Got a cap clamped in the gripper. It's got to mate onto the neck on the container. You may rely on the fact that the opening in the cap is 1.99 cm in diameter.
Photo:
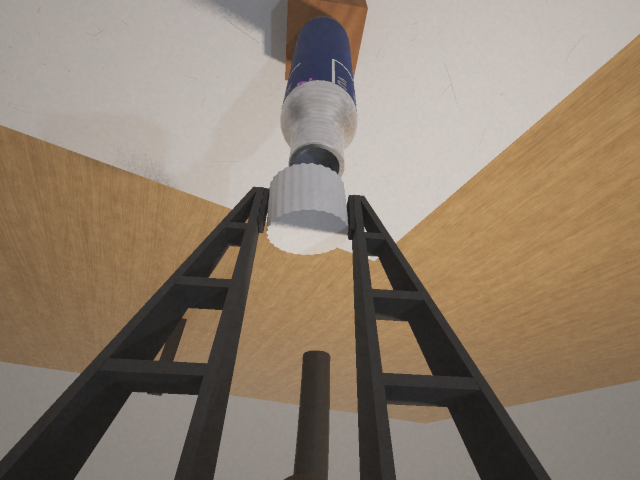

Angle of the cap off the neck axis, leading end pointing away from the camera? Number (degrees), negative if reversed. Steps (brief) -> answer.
Leading end at (307, 190)
10 mm back along its center line: (307, 216)
If it were straight, that would be at (305, 213)
The difference has a component of 3.2 px farther from the camera
At about 2.4 px/mm, that's 3.2 / 2.4 = 1.3 mm
Its tail end leans asin(1.3 / 10) = 7° that way, so its leading end points closer to the camera
Answer: -7

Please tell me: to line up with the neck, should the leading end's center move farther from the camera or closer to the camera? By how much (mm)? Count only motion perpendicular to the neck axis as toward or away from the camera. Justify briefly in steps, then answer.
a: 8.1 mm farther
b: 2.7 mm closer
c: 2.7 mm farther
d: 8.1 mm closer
Leading end at (307, 190), neck at (316, 167)
Gap along the axis ≈ 8.5 mm
Pushed straight on, it lands at (308, 174)
Its miss has a component of 6.8 px farther from the camera
Scale that way ≈ 2.49 px/mm
Offset = 6.8 / 2.49 = 2.7 mm
Answer: b

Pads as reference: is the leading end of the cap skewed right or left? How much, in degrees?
Left, 4 degrees

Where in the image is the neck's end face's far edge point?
(314, 189)

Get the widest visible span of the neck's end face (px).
56 px

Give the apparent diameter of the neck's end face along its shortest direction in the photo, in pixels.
46 px

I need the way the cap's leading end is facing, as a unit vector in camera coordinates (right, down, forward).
[-0.04, -0.85, 0.53]

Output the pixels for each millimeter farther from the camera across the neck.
2.5

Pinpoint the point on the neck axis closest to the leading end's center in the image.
(315, 184)
